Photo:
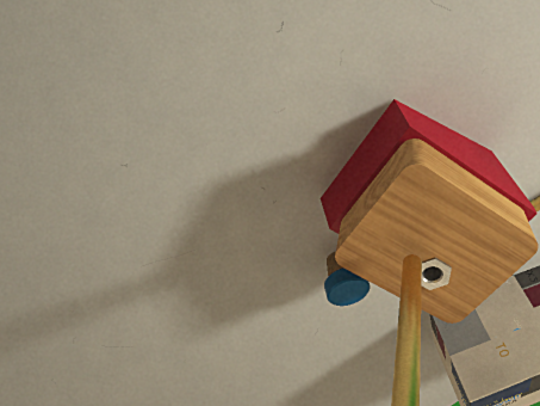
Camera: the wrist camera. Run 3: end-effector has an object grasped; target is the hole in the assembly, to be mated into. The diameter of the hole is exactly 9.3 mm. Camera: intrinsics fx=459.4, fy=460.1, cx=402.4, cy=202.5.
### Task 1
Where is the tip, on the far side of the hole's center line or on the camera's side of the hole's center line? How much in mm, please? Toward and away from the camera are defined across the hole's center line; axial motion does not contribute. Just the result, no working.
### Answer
13.4 mm to the camera's side

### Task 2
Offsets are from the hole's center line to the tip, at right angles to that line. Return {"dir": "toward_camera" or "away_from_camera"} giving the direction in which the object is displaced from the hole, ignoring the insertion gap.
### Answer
{"dir": "toward_camera"}

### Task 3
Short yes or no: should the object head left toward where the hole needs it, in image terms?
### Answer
No

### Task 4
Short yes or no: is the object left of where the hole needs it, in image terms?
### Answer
Yes

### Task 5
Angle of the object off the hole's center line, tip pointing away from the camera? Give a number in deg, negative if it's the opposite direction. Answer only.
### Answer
5

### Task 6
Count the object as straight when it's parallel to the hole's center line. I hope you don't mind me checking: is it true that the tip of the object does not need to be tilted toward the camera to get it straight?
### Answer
No
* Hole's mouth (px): [432, 274]
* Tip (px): [412, 262]
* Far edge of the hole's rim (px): [432, 282]
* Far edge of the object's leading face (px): [413, 270]
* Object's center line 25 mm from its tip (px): [410, 296]
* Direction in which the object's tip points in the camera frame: [0.05, -0.45, 0.89]
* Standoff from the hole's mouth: 5.8 mm
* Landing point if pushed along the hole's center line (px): [412, 254]
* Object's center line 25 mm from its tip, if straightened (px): [414, 300]
